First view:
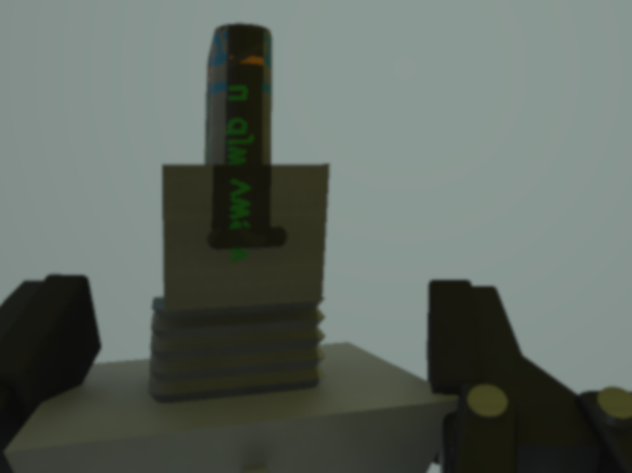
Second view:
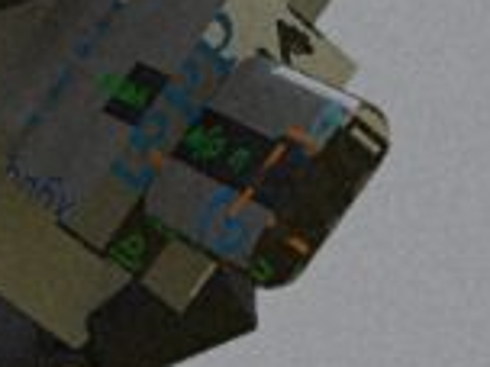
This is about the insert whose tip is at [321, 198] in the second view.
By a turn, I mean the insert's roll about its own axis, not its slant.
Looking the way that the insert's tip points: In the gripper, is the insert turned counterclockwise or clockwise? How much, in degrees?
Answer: Clockwise, 18.2°

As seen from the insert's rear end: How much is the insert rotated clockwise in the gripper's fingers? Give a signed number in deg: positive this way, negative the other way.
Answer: 18.2
